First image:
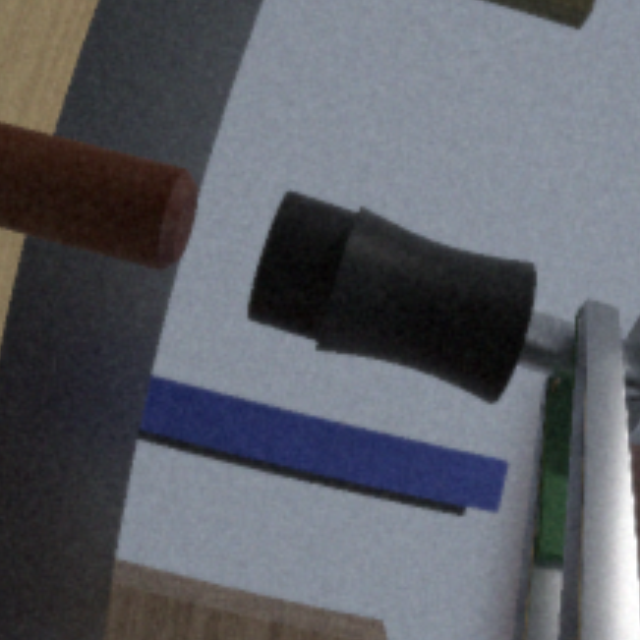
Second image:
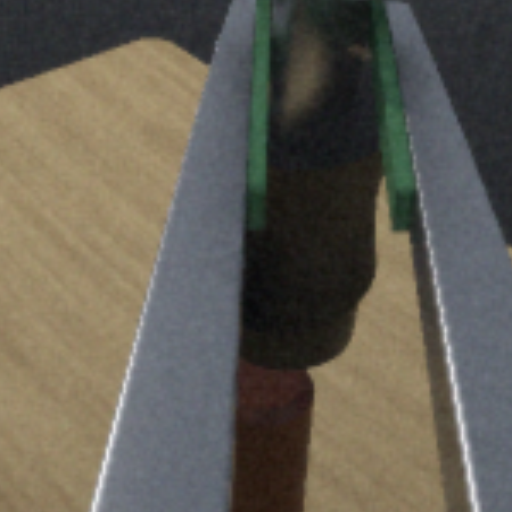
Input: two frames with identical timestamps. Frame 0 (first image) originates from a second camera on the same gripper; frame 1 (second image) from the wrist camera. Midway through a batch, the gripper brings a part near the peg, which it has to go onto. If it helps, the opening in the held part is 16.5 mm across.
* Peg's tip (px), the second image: (263, 380)
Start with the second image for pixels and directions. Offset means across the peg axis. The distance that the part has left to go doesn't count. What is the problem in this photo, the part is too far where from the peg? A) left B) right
B
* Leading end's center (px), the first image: (267, 254)
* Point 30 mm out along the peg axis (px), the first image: (371, 271)
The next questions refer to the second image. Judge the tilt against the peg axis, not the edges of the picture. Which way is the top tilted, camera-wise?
Toward the camera.
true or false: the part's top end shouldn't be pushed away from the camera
false
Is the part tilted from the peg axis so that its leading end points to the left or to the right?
Left
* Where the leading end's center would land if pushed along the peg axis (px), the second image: (278, 379)
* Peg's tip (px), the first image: (186, 223)
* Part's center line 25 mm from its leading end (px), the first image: (419, 303)
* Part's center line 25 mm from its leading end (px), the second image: (299, 194)
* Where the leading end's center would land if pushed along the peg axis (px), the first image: (186, 233)
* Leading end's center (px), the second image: (282, 319)
